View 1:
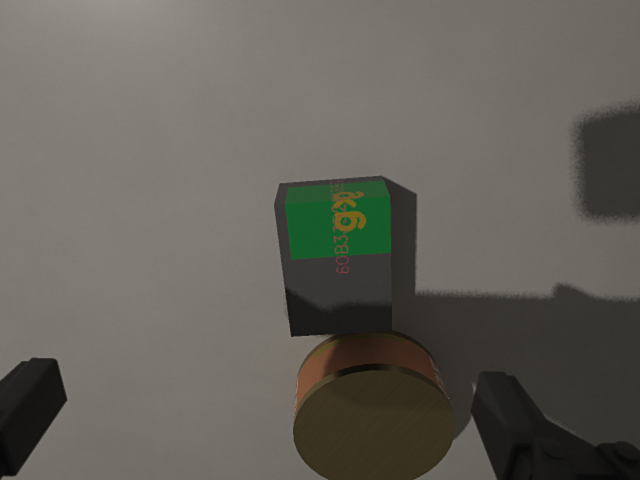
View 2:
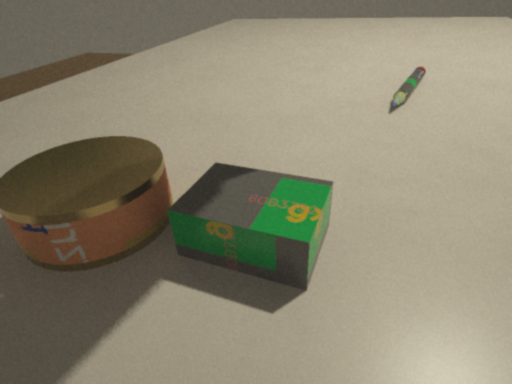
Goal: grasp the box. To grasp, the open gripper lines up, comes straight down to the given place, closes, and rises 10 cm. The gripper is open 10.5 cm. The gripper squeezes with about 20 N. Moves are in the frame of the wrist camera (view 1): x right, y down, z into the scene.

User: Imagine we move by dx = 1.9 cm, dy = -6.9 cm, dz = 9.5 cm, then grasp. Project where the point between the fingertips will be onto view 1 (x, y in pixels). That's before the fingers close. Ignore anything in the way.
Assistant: [333, 171]

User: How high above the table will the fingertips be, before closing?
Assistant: 0.4 cm

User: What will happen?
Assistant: It slips out as the fingers close.

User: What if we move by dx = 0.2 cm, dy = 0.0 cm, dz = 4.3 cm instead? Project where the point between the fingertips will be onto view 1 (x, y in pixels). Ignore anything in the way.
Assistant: [289, 346]

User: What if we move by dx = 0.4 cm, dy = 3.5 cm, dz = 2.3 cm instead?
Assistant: [292, 474]

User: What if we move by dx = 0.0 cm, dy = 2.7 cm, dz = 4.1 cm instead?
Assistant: [283, 425]

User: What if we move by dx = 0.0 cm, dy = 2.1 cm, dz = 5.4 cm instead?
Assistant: [285, 396]

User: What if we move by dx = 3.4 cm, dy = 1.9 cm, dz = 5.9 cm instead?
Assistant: [373, 385]

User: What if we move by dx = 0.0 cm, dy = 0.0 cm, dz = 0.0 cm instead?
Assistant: [269, 385]
